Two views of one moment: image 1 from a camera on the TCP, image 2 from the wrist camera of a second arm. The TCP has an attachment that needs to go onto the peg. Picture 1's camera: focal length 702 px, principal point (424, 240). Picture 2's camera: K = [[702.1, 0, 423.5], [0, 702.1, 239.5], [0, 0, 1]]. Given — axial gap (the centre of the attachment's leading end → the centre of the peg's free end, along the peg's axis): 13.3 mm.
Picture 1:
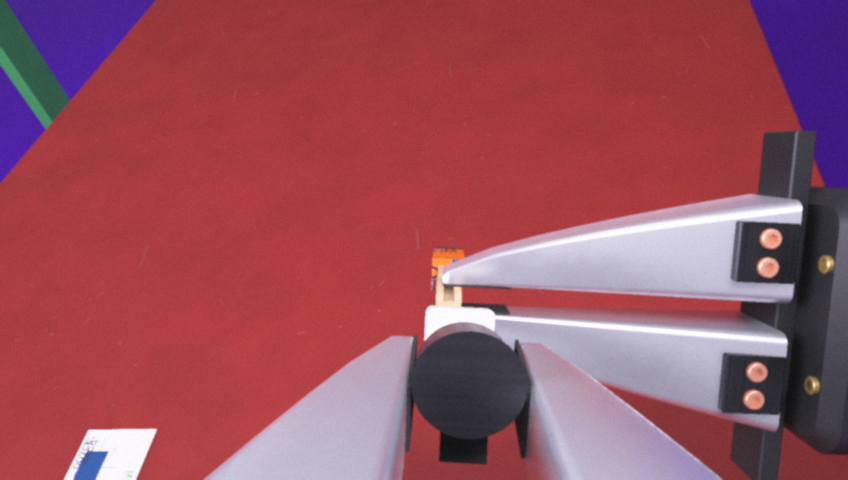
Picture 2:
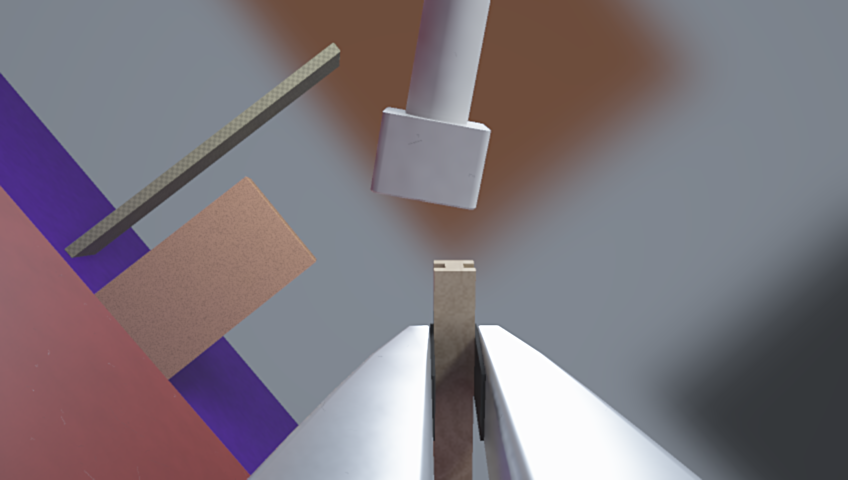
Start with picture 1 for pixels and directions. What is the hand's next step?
Swing the attachment's tail end 10.0° toward the bottom of the picture, pivoting on its leading end. Shift the attachment 0.24 cm left and 0.56 cm toward the top of the picture. Then guide it straight on.

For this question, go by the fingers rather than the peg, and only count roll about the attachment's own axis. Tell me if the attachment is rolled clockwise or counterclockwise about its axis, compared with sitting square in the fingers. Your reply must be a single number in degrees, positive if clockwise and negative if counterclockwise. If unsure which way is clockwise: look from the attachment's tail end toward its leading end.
0.0
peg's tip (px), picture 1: (448, 307)
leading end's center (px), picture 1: (457, 339)
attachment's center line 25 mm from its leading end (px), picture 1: (460, 349)
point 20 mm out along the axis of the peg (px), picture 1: (448, 324)
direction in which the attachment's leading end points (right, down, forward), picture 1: [0.03, 0.05, 1.00]
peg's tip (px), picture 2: (454, 265)
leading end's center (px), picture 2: (422, 193)
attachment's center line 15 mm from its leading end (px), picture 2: (439, 102)
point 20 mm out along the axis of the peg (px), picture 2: (455, 150)
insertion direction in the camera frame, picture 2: [0.00, 0.97, 0.23]
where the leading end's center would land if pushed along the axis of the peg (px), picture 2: (422, 269)
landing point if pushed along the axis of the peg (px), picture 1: (457, 326)
